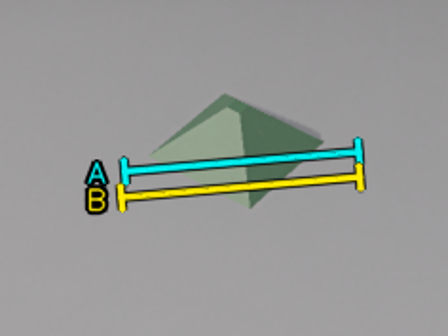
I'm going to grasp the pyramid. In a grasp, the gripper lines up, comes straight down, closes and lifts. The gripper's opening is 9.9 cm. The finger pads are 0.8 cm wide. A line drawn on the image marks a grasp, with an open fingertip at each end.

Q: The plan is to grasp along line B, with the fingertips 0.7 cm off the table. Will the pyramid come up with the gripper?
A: No
